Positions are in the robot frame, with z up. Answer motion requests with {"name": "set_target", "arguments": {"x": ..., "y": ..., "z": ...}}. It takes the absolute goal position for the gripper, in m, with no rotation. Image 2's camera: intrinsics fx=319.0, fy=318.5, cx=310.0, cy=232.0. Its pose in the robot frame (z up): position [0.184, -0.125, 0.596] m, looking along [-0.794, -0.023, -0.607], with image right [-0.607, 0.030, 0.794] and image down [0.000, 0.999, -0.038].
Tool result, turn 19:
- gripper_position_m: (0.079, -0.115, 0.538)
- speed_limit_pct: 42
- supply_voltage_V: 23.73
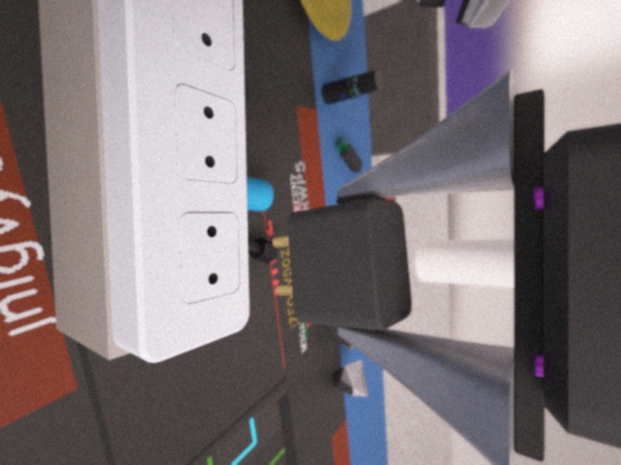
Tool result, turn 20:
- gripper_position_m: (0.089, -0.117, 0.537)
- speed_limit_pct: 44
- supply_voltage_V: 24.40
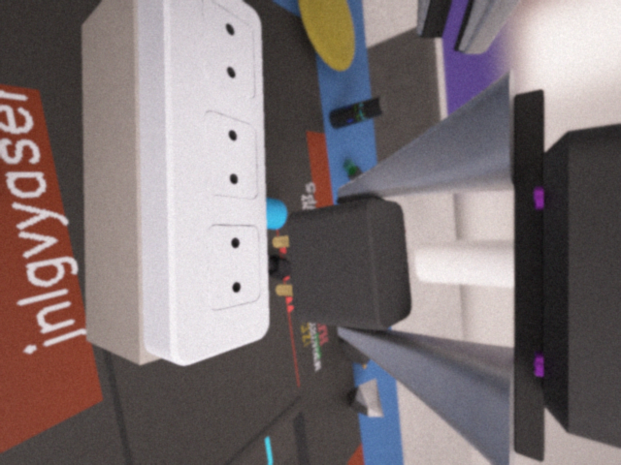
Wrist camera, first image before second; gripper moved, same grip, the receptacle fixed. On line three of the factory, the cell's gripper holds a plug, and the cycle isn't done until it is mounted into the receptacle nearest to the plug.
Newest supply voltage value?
24.40 V
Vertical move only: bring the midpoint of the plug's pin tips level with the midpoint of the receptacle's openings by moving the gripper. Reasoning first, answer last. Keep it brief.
Now at (0.089, -0.117, 0.537)
Move by (0.000, 0.000, -0.020)
x: 0.089 + 0.000 = 0.089
y: -0.117 + 0.000 = -0.117
z: 0.537 - 0.020 = 0.517
So: {"name": "set_target", "arguments": {"x": 0.089, "y": -0.117, "z": 0.517}}
